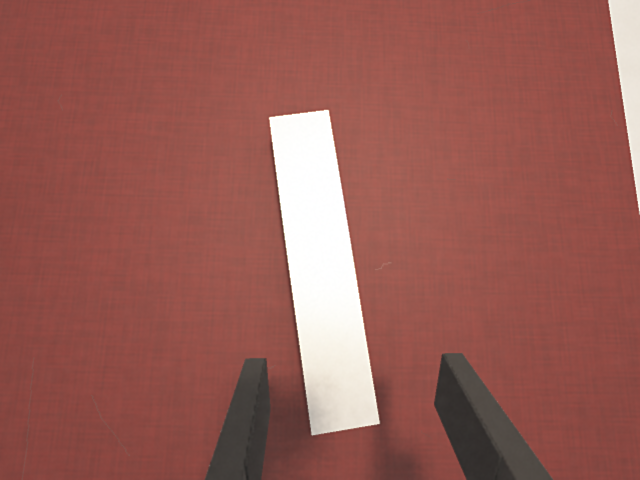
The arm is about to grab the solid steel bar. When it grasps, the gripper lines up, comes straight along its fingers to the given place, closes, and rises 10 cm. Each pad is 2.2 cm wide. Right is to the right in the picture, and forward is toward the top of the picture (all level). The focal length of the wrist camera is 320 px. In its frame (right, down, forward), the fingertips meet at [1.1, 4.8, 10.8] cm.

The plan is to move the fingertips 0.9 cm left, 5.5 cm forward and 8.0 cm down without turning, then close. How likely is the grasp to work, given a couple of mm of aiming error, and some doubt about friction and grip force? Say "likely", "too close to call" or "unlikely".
likely

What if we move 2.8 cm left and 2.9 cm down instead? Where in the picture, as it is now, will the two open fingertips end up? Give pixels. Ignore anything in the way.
[211, 365] and [346, 361]

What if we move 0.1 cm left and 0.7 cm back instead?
[264, 408] and [434, 403]
